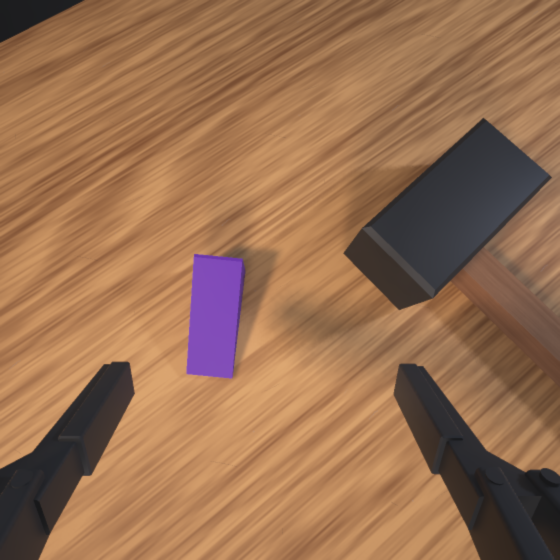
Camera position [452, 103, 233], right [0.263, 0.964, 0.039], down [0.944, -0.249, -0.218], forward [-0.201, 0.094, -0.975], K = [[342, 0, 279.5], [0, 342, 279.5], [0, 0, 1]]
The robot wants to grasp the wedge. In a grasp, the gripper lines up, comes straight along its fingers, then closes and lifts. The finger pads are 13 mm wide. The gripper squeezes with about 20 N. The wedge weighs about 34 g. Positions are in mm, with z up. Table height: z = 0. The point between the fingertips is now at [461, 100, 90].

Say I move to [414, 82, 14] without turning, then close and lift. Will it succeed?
Yes.

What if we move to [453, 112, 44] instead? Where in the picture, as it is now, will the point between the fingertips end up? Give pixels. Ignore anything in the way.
[283, 352]

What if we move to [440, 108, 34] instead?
[270, 333]

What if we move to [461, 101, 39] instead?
[266, 372]

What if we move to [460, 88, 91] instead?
[236, 387]
